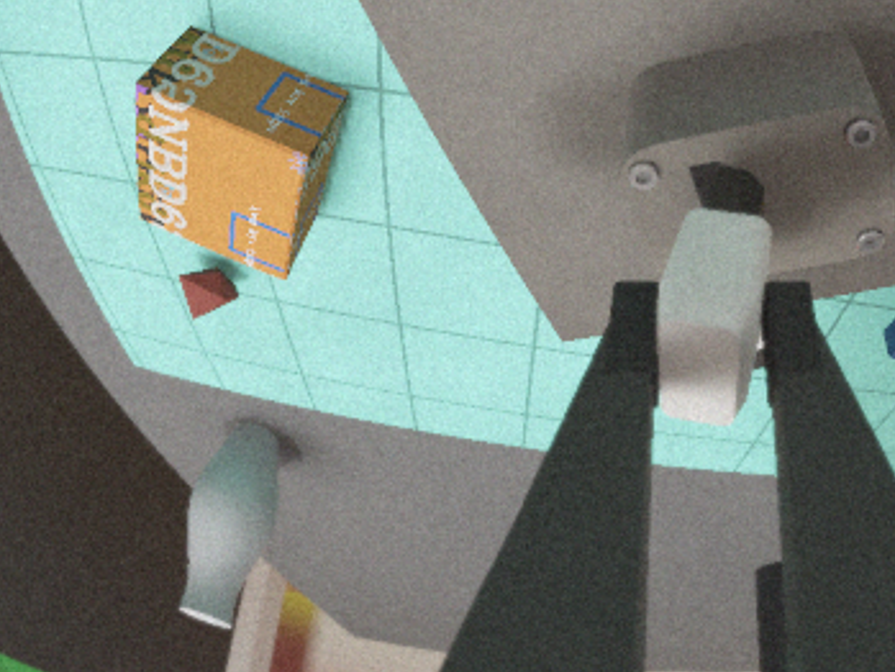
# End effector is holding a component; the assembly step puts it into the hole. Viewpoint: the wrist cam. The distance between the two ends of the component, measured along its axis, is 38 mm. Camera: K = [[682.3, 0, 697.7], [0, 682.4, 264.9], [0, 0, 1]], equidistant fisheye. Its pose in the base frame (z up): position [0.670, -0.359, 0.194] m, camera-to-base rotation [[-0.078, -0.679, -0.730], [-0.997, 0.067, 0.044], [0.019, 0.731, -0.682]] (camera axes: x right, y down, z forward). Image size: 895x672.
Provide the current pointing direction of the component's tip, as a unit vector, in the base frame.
[-0.14, -0.21, -0.97]
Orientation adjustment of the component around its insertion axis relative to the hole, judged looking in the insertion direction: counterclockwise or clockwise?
counterclockwise
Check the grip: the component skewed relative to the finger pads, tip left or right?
right
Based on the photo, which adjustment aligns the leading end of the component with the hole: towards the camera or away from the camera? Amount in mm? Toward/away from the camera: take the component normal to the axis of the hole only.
away, 1 mm
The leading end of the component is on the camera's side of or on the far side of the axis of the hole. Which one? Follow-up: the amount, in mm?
camera's side, 1 mm
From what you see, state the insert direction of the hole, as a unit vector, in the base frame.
[0.00, 0.00, -1.00]
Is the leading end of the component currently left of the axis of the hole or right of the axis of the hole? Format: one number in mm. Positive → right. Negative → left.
2
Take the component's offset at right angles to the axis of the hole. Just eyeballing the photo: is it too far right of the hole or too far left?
It's too far right.
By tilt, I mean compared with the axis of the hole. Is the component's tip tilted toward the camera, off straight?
No.
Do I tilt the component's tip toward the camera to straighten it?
Yes.
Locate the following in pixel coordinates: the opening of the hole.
(727, 210)
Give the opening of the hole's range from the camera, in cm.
13.0 cm
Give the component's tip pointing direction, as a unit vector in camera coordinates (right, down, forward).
[0.20, -0.63, 0.75]
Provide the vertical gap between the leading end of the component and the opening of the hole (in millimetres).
4 mm
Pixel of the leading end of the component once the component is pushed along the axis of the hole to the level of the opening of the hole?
(738, 206)
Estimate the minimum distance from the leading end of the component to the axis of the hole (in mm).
2 mm
